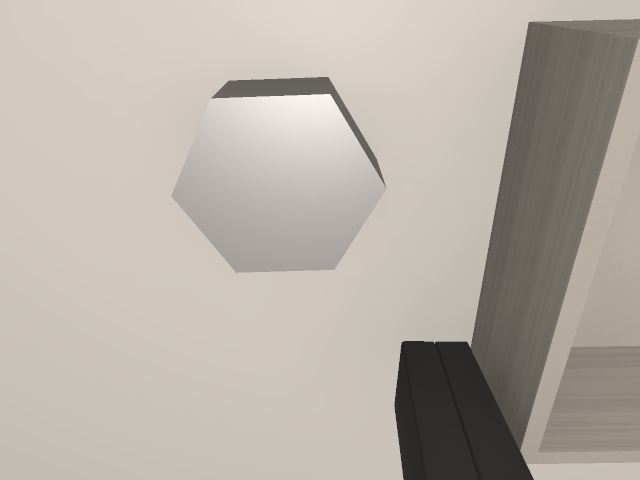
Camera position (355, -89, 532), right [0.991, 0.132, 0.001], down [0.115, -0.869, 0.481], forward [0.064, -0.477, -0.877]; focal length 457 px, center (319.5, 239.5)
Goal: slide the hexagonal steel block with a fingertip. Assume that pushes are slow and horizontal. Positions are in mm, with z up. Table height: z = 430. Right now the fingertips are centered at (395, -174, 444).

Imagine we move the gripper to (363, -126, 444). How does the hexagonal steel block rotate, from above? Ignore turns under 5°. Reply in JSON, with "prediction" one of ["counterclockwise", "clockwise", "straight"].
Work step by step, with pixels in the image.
The push goes from (429, 375) to (336, 192).
In the image, it goes mostly up.
The center of mass is at (281, 175). Projected to the push's height, it's at (280, 183).
The push's line passes right of the center of mass.
Pushing up, right of the center of mass, turns it counterclockwise.
Answer: {"prediction": "counterclockwise"}
